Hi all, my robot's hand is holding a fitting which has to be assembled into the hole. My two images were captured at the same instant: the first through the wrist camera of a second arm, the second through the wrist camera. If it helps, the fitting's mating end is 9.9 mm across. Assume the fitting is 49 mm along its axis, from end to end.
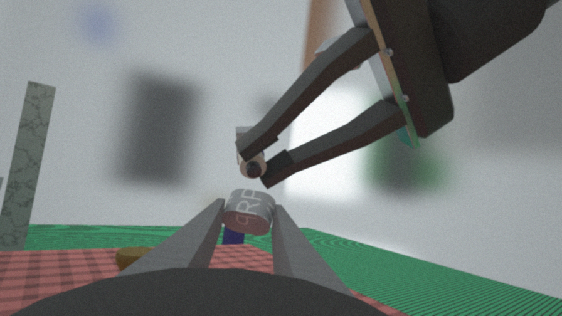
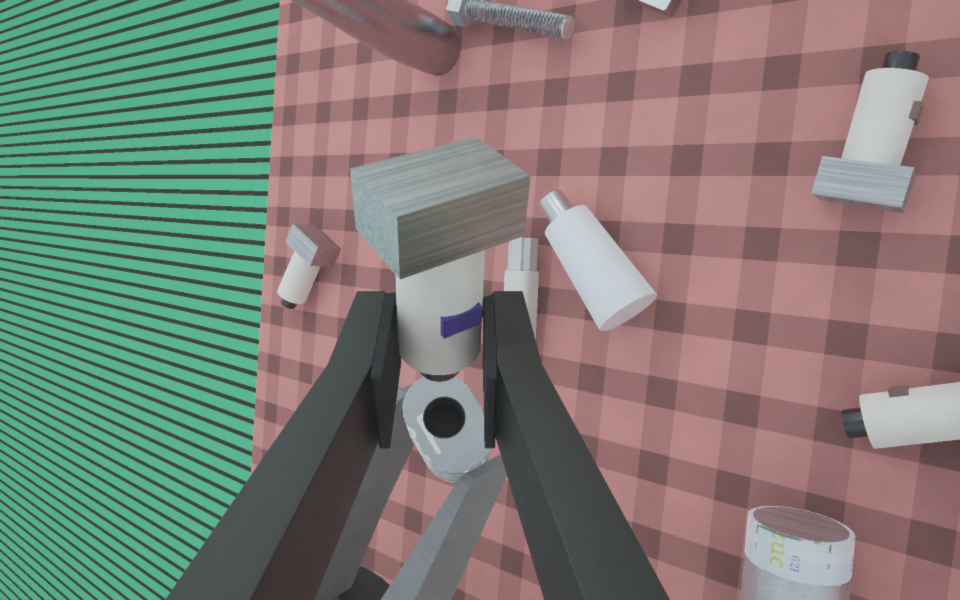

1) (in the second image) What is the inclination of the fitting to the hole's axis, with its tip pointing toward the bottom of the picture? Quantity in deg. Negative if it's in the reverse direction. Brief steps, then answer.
Tip at (439, 366)
30 mm back along its center line: (440, 258)
If it were straight, that would be at (434, 314)
The difference has a component of 62.8 px toward the top of the picture
At about 4.84 px/mm, that's 62.8 / 4.84 = 13.0 mm
Its tail end leans asin(13.0 / 30) = 26° that way, so its tip points toward the bottom of the picture
Answer: +26

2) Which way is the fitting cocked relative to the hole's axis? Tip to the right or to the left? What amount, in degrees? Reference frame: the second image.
1° left

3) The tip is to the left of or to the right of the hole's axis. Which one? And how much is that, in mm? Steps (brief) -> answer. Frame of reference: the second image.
Tip at (439, 366), hole at (444, 417)
Gap along the axis ≈ 25.0 mm
Pushed straight in, it lands at (442, 396)
Its miss has a component of 2.7 px to the left
Scale that way ≈ 3.9 px/mm
Offset = 2.7 / 3.9 = 0.7 mm
Answer: 0.7 mm left

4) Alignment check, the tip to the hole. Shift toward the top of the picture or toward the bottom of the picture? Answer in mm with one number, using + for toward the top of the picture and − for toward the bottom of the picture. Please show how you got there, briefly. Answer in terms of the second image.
Tip at (439, 366), hole at (444, 417)
Gap along the axis ≈ 25.0 mm
Pushed straight in, it lands at (442, 396)
Its miss has a component of 20.7 px toward the top of the picture
Scale that way ≈ 3.82 px/mm
Offset = 20.7 / 3.82 = 5.4 mm
Answer: -5.4
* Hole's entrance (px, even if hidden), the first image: (251, 200)
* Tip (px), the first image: (254, 172)
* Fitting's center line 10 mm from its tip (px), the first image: (252, 164)
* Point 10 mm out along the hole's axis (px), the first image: (255, 187)
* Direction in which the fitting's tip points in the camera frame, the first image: [0.19, 0.45, -0.87]
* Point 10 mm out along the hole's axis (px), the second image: (443, 407)
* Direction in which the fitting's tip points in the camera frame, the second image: [-0.04, 0.76, 0.65]
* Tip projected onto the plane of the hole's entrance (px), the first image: (243, 201)

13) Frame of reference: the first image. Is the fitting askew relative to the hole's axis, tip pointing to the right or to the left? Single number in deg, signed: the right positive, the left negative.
+16

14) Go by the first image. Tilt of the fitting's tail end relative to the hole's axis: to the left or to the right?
Left
